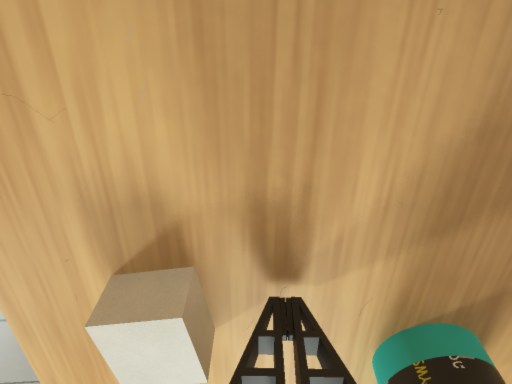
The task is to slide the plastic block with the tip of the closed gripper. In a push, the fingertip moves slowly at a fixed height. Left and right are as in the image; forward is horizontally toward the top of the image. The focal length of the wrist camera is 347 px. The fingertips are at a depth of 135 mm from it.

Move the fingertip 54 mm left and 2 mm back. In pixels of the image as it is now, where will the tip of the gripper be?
[148, 302]

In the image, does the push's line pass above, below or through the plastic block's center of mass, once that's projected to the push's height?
Above it

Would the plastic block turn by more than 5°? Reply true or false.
true

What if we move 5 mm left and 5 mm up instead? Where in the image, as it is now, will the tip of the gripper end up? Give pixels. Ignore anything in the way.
[273, 310]
